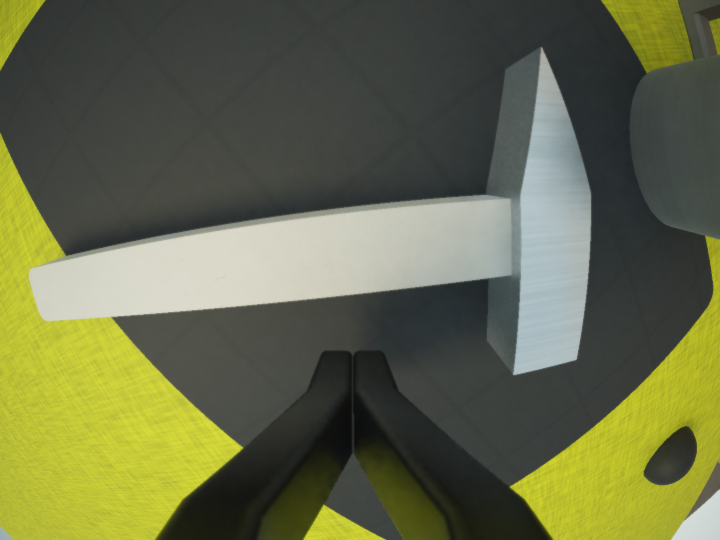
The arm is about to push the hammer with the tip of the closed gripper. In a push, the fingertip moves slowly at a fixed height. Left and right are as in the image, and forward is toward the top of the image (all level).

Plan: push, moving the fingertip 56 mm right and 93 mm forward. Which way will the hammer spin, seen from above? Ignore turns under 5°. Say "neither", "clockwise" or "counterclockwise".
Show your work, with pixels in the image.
The push goes from (352, 385) to (557, 63).
In the image, it goes mostly up.
The center of mass is at (506, 243). Projected to the push's height, it's at (517, 248).
The push's line passes left of the center of mass.
Pushing up, left of the center of mass, turns it clockwise.
Answer: clockwise

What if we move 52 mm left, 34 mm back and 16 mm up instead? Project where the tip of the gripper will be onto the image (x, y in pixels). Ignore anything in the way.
(193, 486)

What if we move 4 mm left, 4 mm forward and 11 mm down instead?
(340, 353)

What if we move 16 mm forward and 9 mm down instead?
(352, 323)

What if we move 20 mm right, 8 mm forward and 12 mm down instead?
(416, 341)
